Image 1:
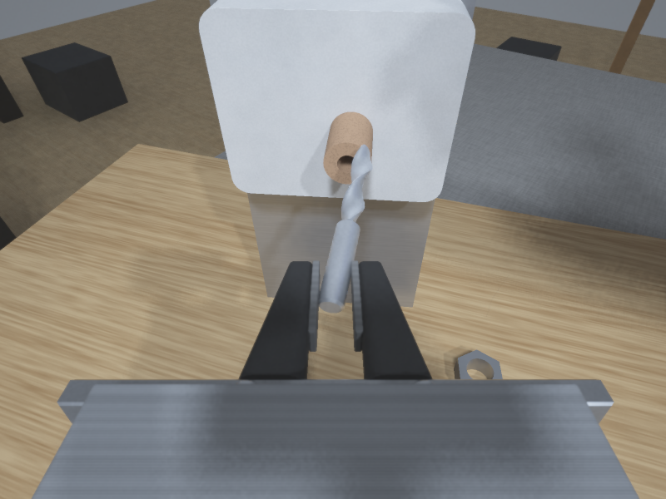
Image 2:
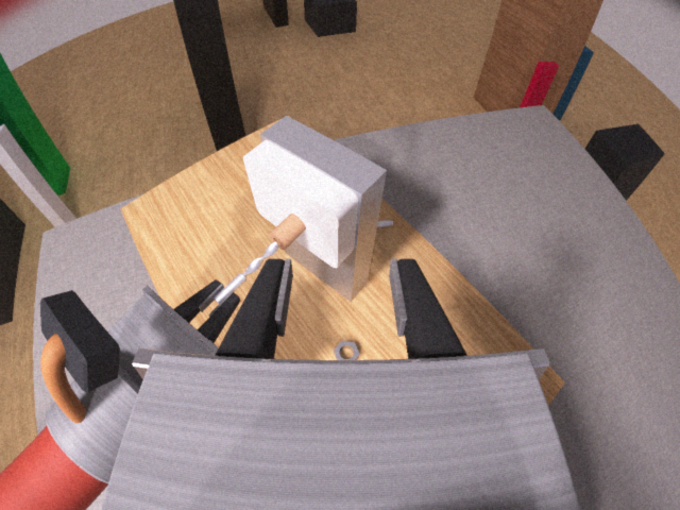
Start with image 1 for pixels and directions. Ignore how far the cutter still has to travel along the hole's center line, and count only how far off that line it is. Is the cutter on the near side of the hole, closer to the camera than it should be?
Yes
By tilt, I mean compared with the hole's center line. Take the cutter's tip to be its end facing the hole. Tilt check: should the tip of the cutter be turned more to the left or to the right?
left
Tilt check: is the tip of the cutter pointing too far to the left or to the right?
right
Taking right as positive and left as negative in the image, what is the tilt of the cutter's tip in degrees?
5°
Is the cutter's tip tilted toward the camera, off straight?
Yes.
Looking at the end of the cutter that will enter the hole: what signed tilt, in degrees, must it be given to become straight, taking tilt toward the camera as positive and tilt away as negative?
-9°
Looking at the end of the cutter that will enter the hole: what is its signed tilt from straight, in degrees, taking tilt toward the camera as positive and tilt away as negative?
9°
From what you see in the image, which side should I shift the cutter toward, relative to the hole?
The left
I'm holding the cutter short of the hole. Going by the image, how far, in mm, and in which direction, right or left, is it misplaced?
7 mm, right
